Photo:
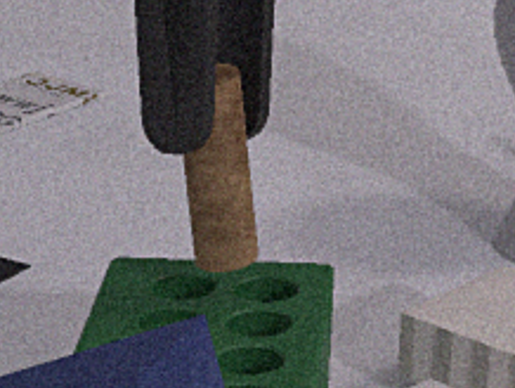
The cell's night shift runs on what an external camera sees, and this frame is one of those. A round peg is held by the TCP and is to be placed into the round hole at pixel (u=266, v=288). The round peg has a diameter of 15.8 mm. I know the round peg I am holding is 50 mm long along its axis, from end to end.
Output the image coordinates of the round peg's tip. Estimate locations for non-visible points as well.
(227, 257)

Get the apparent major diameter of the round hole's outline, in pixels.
64

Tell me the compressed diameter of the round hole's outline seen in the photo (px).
25

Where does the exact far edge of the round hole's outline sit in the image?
(266, 276)

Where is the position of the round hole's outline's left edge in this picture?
(234, 288)

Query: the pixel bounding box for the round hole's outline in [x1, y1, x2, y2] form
[234, 276, 298, 301]

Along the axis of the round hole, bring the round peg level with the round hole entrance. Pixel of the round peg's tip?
(225, 296)

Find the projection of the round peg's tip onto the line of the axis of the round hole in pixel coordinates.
(267, 250)

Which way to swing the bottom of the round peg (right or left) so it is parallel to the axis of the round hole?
left

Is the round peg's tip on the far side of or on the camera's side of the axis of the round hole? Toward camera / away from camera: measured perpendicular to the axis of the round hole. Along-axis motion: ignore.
camera's side

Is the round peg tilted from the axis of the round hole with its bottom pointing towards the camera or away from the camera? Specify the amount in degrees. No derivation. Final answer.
2.9° away

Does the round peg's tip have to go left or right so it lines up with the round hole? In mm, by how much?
10.1 mm right
